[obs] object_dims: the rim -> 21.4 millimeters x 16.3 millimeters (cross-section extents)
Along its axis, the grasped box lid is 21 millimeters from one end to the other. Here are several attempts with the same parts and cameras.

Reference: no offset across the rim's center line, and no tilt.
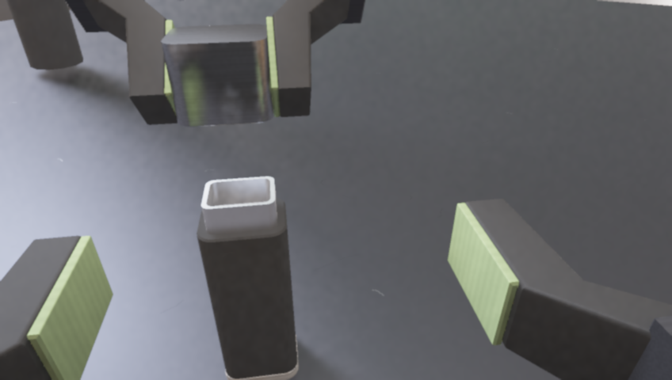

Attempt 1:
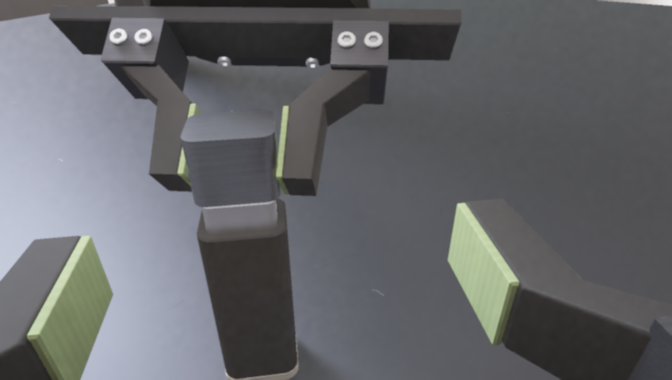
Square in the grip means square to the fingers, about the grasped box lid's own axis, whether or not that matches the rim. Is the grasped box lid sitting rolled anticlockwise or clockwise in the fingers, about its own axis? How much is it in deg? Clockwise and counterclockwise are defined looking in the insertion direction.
12.0° anticlockwise
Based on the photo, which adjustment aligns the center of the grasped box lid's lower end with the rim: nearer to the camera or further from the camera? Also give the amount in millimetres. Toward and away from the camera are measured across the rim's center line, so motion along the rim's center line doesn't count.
0 mm
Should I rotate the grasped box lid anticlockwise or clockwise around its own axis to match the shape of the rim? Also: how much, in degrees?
0.0°
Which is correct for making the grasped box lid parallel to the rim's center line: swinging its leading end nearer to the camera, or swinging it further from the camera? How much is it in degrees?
0.0°
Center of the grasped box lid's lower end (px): (238, 187)
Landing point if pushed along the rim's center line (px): (239, 192)

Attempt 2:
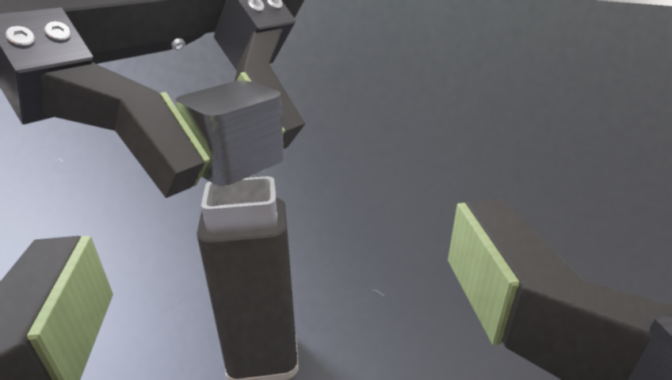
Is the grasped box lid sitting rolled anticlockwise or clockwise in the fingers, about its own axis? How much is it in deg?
0.0°
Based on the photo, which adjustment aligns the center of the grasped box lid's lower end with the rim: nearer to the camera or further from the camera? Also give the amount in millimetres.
2 mm nearer
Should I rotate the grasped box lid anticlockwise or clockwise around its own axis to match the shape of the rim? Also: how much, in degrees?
39.4° clockwise
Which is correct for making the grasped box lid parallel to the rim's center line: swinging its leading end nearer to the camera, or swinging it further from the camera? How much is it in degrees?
0.2° further
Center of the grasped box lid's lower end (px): (236, 162)
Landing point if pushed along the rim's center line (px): (240, 187)

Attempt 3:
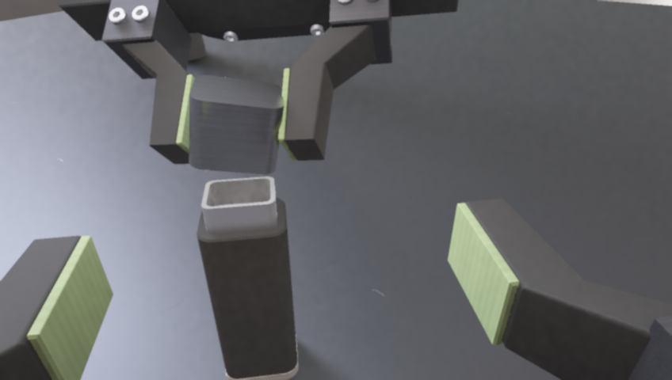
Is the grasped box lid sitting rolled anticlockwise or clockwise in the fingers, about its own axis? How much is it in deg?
16.4° anticlockwise
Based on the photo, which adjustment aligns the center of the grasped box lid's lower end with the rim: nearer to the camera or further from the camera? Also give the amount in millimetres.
5 mm nearer
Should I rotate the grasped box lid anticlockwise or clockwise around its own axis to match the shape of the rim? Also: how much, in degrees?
0.6° clockwise
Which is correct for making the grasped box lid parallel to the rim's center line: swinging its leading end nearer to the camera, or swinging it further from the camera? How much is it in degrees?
2.8° nearer
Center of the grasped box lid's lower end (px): (234, 156)
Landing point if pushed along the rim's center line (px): (238, 184)

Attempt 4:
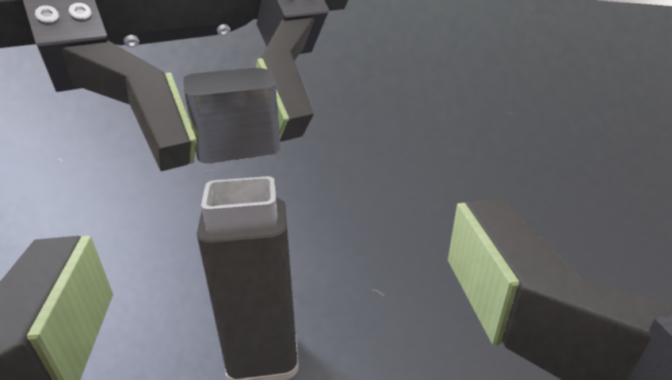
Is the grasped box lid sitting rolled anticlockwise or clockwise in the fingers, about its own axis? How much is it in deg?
13.7° clockwise
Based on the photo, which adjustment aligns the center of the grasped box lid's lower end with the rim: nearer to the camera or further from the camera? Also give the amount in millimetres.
9 mm nearer
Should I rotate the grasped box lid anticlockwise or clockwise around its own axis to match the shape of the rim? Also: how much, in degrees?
9.0° clockwise
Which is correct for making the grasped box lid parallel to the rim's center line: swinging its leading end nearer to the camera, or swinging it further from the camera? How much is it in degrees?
0.5° nearer
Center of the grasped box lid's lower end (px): (237, 145)
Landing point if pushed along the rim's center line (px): (242, 176)

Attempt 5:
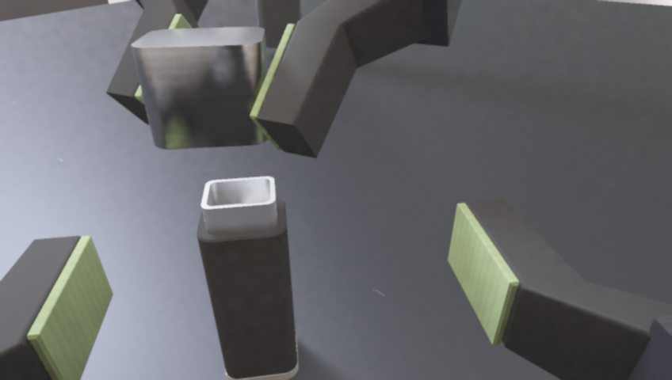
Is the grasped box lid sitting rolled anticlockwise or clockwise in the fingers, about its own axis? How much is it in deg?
29.3° anticlockwise
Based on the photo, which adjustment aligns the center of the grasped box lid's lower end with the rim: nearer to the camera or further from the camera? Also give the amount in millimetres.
22 mm further
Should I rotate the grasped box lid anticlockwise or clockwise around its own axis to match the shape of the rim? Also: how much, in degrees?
2.0° anticlockwise
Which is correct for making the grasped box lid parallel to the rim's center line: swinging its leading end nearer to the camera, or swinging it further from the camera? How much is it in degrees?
2.2° further
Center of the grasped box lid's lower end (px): (217, 130)
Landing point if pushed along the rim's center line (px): (233, 235)

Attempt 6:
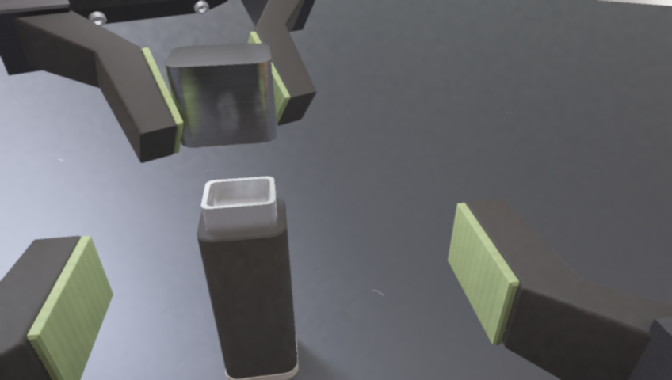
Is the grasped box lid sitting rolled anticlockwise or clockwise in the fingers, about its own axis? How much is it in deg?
26.7° clockwise
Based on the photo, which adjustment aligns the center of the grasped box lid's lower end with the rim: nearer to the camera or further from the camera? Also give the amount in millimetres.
3 mm further
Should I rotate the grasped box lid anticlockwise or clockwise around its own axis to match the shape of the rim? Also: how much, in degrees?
1.2° clockwise
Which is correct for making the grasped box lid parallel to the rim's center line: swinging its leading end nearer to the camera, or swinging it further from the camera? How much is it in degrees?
0.0°
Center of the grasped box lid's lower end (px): (230, 130)
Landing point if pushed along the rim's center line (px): (240, 197)

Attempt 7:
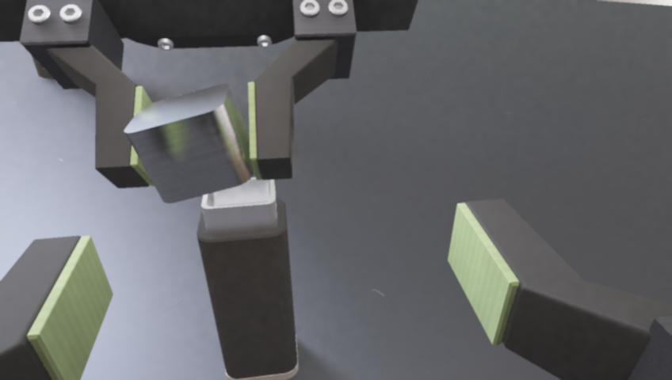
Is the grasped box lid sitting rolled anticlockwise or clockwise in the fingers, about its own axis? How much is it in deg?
0.7° clockwise
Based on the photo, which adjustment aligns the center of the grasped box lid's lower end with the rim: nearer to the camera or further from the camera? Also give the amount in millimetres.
9 mm further
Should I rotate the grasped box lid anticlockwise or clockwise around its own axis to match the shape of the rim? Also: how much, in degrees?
2.6° anticlockwise
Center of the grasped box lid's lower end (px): (211, 176)
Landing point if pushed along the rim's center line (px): (217, 210)
